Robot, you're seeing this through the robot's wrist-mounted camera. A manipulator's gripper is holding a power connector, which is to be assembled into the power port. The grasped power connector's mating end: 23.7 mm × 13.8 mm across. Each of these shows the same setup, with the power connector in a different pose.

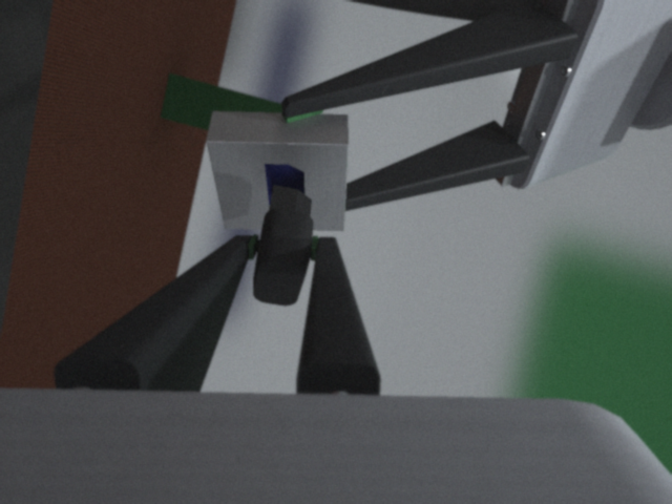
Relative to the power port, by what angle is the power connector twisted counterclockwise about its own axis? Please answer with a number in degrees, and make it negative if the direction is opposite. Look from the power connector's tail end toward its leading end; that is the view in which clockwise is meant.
-12
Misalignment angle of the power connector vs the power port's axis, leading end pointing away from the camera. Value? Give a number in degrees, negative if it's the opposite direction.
0
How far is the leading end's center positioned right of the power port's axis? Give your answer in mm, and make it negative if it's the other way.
1.6
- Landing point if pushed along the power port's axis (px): [290, 182]

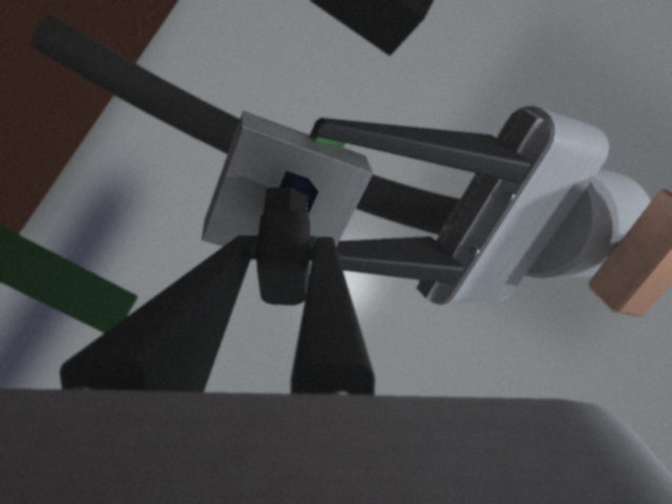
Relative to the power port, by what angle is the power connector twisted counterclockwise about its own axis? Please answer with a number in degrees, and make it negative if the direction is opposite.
23
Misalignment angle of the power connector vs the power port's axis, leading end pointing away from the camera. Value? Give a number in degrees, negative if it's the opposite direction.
-20
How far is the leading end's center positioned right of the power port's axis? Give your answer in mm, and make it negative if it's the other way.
-1.7
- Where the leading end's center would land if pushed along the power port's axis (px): [287, 204]

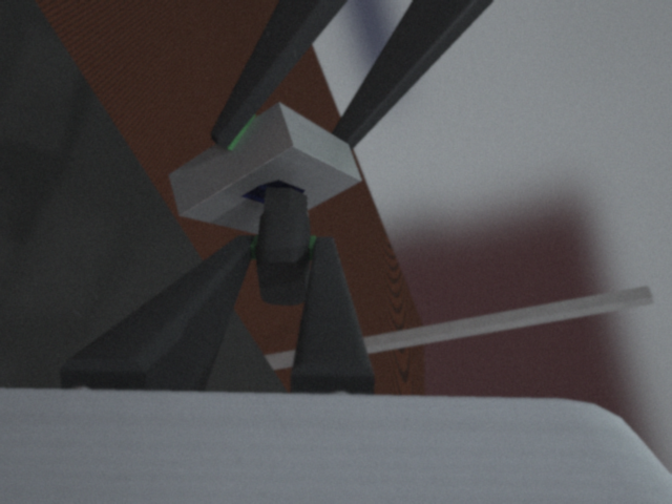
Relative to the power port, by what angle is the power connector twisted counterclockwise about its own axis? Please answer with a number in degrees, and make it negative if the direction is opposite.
-34
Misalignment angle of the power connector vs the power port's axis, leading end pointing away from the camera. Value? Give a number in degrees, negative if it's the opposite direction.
21
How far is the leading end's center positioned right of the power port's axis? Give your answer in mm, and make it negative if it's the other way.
2.0
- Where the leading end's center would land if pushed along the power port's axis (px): [283, 196]

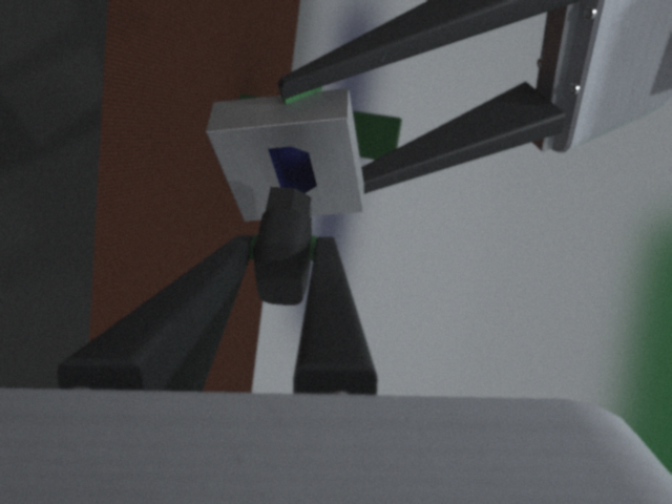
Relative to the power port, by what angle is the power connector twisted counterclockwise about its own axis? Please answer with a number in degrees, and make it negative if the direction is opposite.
-10
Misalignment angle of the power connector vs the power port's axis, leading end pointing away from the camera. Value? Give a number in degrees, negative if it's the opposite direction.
0
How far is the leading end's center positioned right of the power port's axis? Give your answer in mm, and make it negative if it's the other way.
0.9
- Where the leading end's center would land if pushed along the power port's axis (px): [295, 180]

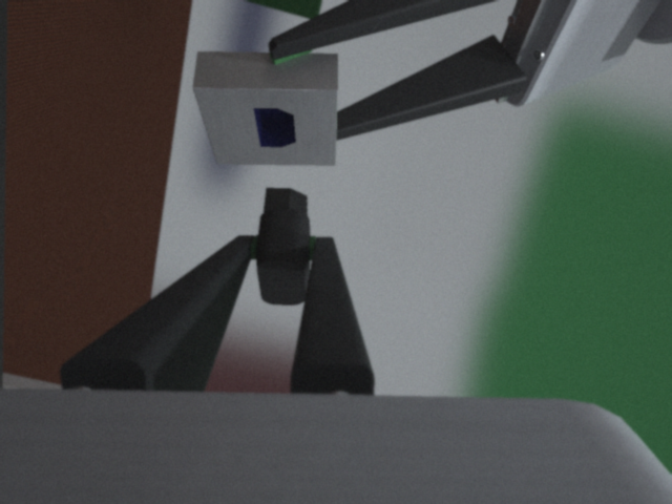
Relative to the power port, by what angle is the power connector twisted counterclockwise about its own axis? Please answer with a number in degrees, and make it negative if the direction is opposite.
0
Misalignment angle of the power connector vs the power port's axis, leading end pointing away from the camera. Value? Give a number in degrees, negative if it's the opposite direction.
13
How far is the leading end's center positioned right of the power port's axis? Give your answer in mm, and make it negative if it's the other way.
5.9
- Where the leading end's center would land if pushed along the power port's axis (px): [291, 135]

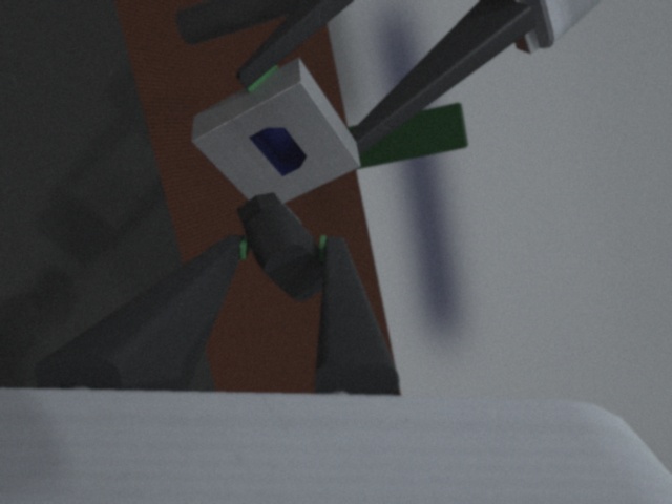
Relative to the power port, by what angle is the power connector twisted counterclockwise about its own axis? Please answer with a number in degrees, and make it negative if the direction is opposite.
0
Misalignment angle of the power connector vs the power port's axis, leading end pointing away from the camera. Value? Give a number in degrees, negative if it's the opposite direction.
9
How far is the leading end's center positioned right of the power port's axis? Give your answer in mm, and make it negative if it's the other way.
-4.5
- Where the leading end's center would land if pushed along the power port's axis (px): [269, 156]

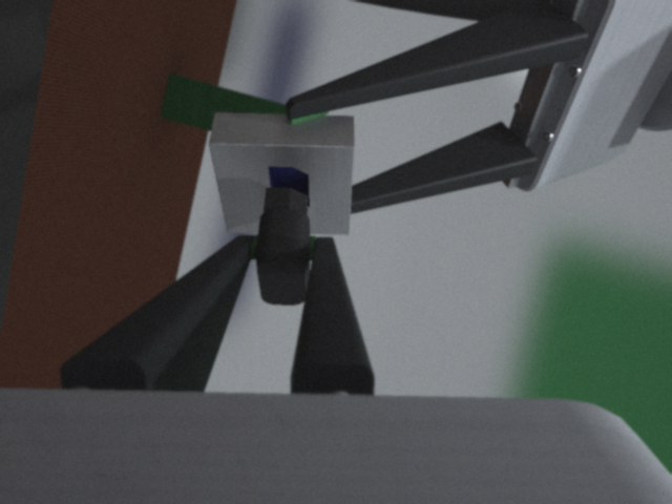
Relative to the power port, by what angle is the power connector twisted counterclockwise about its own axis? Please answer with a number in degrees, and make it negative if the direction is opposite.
0
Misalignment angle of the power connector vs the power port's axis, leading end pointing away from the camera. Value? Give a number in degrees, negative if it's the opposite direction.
0
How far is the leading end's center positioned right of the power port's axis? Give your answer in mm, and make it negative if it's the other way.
0.0
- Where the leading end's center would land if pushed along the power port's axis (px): [290, 190]

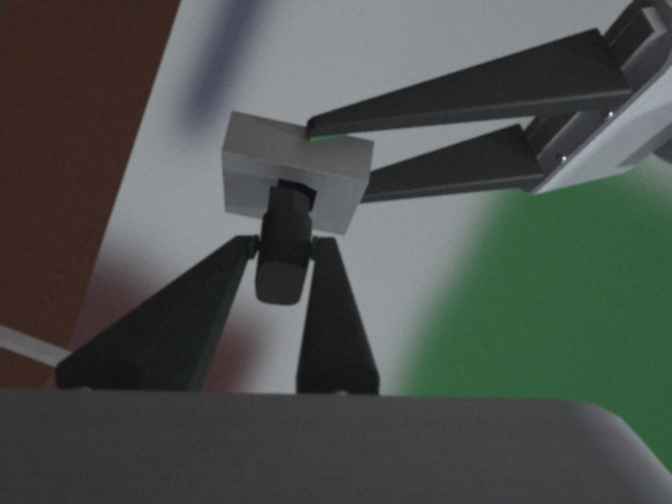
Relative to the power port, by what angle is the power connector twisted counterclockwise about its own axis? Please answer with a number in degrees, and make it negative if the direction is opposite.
0
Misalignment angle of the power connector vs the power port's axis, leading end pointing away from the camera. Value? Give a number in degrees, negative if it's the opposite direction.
16
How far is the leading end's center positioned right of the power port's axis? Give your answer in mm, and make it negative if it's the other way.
-2.1
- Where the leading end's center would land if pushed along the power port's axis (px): [289, 195]
